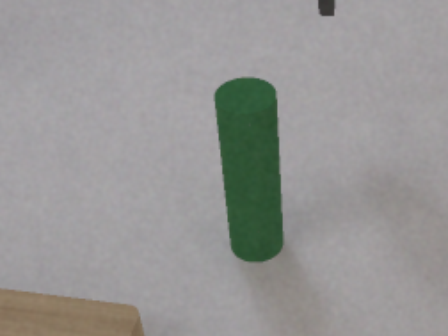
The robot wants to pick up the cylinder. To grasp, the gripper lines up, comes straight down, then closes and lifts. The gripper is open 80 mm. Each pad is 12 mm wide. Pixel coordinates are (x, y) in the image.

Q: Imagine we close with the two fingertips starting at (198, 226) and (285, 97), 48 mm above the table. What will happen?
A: It's held firmly, and lifts cleanly.
